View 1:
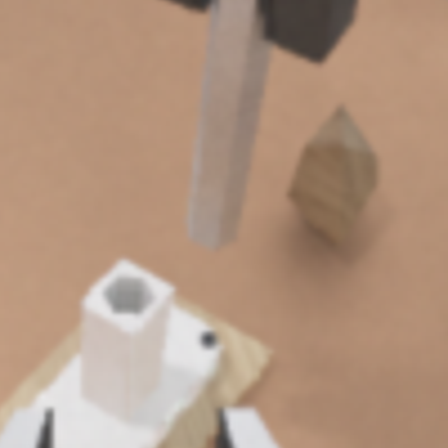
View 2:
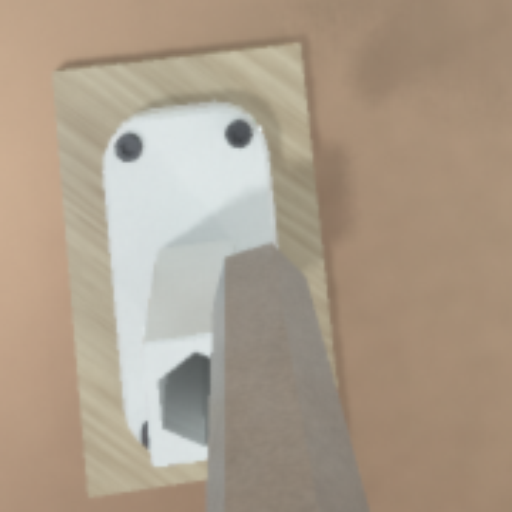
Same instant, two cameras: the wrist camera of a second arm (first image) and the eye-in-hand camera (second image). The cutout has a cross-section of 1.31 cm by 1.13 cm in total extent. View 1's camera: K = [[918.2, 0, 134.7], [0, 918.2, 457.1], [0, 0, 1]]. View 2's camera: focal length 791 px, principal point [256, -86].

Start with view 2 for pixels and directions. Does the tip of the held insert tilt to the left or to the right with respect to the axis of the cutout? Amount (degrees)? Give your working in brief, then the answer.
Tip at [259, 289]
30 mm back along its center line: [273, 418]
If it were straight, that would be at [284, 416]
The difference has a component of 10.7 px to the left
At about 10.86 px/mm, that's 10.7 / 10.86 = 1.0 mm
Its tail end leans asin(1.0 / 30) = 2° that way, so its tip points to the right
Final answer: Right, 2 degrees
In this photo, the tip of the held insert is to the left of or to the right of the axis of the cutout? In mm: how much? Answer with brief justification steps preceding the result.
Tip at [259, 289], cutout at [199, 398]
Gap along the axis ≈ 11.7 mm
Pushed straight in, it lands at [253, 257]
Its miss has a component of 64.6 px to the right
Scale that way ≈ 7.01 px/mm
Offset = 64.6 / 7.01 = 9.2 mm
Final answer: Right, 9.2 mm
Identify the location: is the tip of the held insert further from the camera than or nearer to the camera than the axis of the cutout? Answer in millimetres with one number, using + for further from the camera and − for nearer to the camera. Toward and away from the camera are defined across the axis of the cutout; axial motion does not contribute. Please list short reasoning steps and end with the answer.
View 2: tip at [259, 289], cutout at [199, 398]
View 1: tip at [211, 232], cutout at [128, 294]
Let g be the gap along the axis, d the offset away from view 2's camera, and s the offset to the right in view 2
s ≈ 9.2 mm
In view 2 it looks -11.8 mm out along the axis: 0.45 g + 0.89 d - 0.07 s = -11.8
In view 1 it looks 15.9 mm out along the axis: 0.64 g - 0.65 d - 0.4 s = 15.9
Solving: g = 11.8 mm, d = -18.5 mm
Final answer: -18.5
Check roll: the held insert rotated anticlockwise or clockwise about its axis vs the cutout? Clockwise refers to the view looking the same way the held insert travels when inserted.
Clockwise
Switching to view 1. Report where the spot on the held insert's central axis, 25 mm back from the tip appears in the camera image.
[224, 145]
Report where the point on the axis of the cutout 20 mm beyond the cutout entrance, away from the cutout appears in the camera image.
[134, 234]
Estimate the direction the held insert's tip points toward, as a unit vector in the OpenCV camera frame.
[-0.04, 0.51, 0.86]
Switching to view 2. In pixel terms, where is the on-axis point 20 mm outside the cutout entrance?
[200, 489]
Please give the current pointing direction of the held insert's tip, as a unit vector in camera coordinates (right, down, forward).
[-0.04, 0.08, 1.00]
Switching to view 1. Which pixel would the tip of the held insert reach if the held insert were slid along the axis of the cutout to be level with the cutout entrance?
[204, 266]
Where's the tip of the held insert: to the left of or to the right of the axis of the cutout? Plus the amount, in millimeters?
Right, 16.9 mm
